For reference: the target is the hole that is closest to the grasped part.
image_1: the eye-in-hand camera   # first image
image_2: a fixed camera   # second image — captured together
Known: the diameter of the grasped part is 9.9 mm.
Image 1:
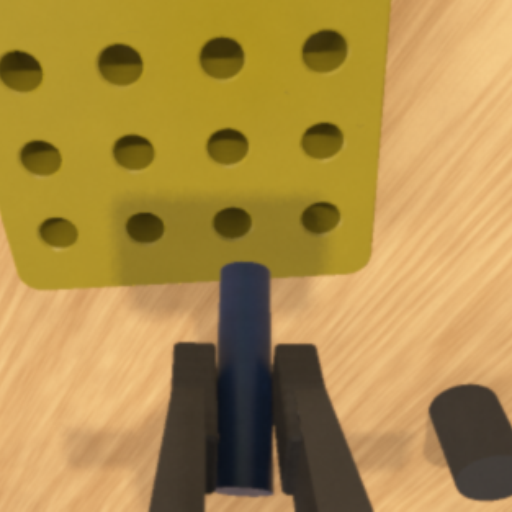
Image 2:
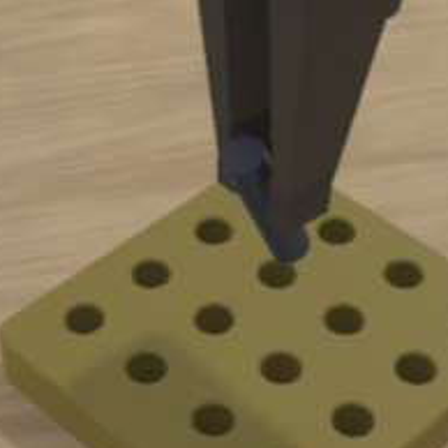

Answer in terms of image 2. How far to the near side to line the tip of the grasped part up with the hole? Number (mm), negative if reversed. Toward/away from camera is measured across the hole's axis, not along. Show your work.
Image 2: tip at [290, 245], hole at [281, 367]
Image 1: tip at [245, 272], hole at [227, 148]
Let g be the gap along the axis, d the offset away from image 2's camera, and s the offset to the right in image 2
s ≈ 0.4 mm
In image 2 it looks 28.9 mm out along the axis: 0.67 g + 0.74 d = 28.9
In image 1 it looks 24.6 mm out along the axis: 0.5 g - 0.66 d - 0.56 s = 24.6
Solving: g = 46.1 mm, d = -2.7 mm
Answer: -2.7
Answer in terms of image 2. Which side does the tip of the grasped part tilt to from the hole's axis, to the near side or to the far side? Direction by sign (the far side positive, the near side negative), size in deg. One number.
15
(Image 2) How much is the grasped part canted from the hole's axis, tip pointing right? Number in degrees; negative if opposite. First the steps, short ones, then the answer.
Tip at [290, 245]
30 mm back along its center line: [252, 173]
If it were straight, that would be at [297, 145]
The difference has a component of 43.0 px left
At about 4.56 px/mm, that's 43.0 / 4.56 = 9.4 mm
Its back end leans asin(9.4 / 30) = 18° that way, so its tip points right
Answer: 18
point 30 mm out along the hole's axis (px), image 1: [232, 216]
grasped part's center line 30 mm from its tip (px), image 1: [243, 442]
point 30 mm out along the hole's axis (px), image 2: [286, 286]
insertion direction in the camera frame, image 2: [0.02, 0.65, 0.76]
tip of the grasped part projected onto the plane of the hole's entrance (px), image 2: [282, 374]
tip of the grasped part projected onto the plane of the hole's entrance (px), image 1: [235, 153]
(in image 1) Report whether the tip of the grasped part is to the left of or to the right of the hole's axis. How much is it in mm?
right, 1.9 mm
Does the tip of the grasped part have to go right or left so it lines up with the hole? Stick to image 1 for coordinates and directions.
left
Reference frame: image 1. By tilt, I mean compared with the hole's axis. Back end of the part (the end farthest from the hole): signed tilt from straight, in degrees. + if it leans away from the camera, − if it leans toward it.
23°
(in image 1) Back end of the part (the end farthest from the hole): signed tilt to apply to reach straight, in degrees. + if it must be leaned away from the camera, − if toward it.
-23°
